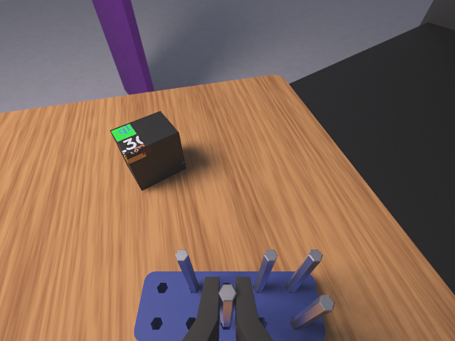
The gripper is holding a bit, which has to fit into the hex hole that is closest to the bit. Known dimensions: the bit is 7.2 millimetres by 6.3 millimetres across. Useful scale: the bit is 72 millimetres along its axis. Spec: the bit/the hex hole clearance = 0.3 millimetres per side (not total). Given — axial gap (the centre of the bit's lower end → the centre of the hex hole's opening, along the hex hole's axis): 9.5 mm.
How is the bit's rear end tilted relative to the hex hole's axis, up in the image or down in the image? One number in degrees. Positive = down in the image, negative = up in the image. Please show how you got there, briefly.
Lower end at (226, 321)
50 mm back along its center line: (227, 304)
If it were straight, that would be at (226, 304)
The difference has a component of 0.2 px down in the image
At about 2.41 px/mm, that's 0.2 / 2.41 = 0.1 mm
Its rear end leans asin(0.1 / 50) = 0° that way
Final answer: 0
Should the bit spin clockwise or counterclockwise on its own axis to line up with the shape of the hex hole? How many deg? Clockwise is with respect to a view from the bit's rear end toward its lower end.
0°
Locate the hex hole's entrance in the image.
(226, 323)
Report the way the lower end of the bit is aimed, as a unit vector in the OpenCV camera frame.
[-0.01, 0.64, 0.77]
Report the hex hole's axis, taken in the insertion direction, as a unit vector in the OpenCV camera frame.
[0.00, 0.64, 0.77]
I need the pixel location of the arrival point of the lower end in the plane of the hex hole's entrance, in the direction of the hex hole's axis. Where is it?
(226, 323)
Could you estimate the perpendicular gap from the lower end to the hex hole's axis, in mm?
0.2 mm
